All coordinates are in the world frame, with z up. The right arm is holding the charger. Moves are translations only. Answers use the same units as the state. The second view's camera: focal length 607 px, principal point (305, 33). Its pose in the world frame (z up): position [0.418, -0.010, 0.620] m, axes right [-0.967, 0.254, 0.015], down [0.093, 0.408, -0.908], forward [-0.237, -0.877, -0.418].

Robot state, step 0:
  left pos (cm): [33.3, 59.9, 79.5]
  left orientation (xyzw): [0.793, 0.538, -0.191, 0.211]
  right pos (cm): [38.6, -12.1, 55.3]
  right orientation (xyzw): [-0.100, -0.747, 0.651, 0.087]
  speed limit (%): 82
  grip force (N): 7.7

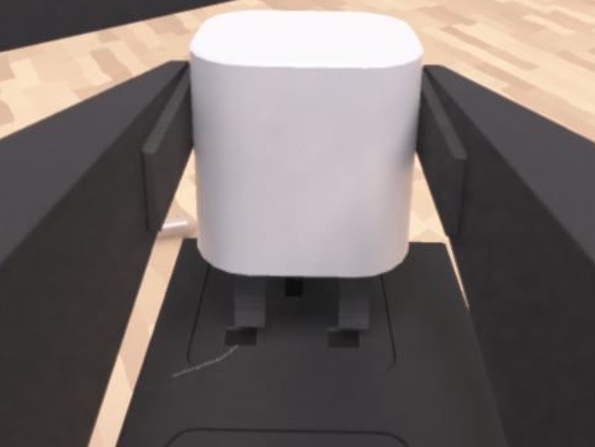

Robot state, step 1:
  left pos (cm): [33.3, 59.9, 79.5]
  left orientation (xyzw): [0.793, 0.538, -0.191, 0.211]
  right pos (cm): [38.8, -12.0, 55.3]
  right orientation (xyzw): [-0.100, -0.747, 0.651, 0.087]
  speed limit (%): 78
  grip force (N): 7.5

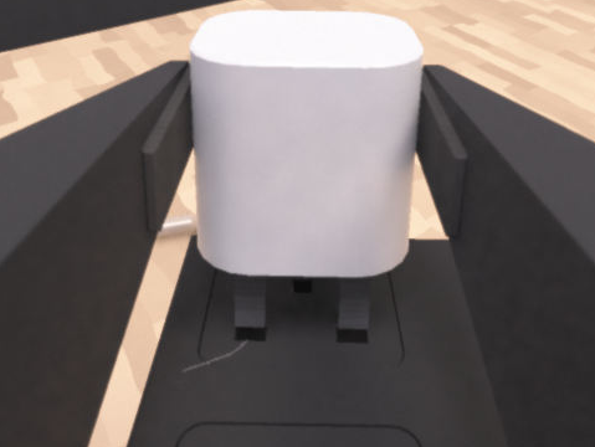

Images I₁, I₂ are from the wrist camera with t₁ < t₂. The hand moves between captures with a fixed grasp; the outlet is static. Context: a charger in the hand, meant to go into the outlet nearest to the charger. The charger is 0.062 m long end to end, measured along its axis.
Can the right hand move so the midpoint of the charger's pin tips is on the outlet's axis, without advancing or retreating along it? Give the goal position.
[38.8, -12.0, 55.3]
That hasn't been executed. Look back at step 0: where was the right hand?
[38.6, -12.1, 55.3]
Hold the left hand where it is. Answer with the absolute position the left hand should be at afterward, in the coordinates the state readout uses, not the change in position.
[33.3, 59.9, 79.5]
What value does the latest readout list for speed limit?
78%
